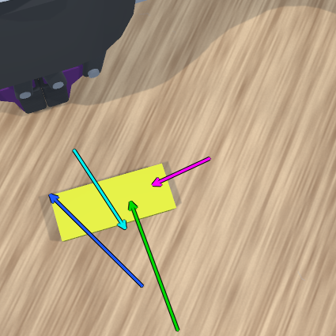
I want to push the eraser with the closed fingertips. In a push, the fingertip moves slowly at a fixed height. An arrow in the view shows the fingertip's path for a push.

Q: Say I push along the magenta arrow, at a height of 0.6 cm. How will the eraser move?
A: It slides along with almost no turn.

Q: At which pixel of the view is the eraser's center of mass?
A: (112, 203)

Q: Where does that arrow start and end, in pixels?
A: From (209, 158) to (153, 184)
